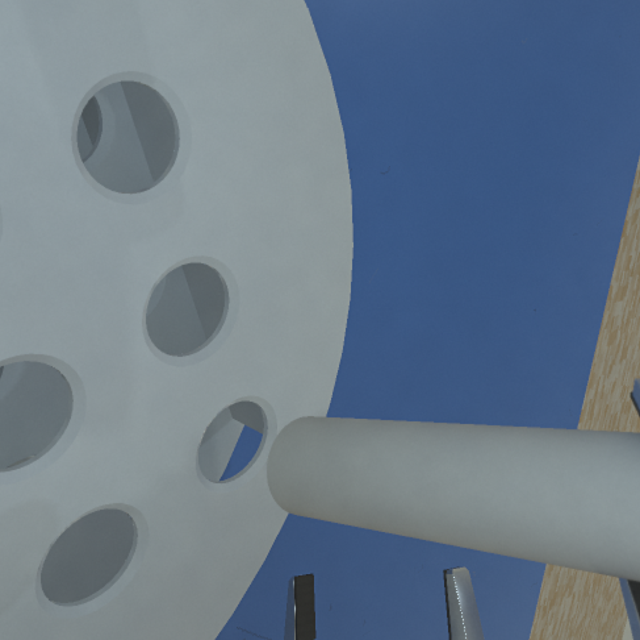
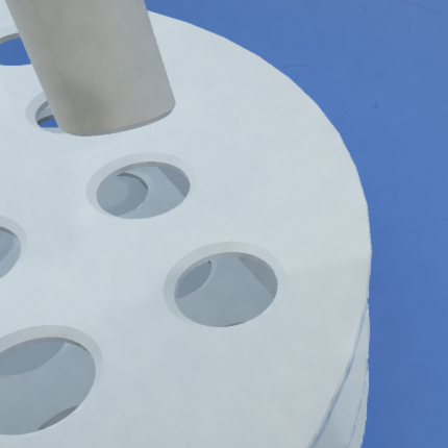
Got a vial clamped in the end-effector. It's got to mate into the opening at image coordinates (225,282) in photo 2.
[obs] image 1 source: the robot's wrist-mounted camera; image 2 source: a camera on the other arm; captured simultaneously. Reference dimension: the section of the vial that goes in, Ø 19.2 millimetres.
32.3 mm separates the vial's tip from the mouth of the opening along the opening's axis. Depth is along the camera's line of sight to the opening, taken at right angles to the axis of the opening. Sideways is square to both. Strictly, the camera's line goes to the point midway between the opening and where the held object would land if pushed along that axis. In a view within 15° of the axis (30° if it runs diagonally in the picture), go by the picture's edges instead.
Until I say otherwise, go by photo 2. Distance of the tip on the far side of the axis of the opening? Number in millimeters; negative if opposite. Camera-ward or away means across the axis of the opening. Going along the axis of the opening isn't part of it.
+12.7
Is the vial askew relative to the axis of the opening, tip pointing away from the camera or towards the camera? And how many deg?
towards, 20°
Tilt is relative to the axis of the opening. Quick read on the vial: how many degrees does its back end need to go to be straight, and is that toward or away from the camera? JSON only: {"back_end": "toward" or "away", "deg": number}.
{"back_end": "toward", "deg": 20}
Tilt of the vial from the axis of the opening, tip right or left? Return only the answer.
right
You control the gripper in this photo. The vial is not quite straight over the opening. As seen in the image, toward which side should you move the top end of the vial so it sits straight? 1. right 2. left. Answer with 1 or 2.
1
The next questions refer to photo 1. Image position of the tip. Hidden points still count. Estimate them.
[303, 464]
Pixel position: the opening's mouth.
[238, 444]
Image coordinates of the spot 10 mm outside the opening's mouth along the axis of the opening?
[266, 459]
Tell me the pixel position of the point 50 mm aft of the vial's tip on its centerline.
[507, 489]
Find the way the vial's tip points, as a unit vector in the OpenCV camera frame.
[-0.75, 0.09, 0.66]
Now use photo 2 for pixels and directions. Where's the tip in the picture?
[120, 119]
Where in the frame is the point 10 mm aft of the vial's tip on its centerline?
[98, 58]
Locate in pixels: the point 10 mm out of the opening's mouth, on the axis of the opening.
[217, 248]
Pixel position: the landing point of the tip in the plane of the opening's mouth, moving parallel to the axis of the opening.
[165, 252]
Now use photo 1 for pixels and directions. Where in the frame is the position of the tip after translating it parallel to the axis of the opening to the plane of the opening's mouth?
[202, 411]
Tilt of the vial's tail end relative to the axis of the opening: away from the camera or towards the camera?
towards
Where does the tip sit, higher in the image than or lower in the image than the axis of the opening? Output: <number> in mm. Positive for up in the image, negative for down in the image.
+2.7
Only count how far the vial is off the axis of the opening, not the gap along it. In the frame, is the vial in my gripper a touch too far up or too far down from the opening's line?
up
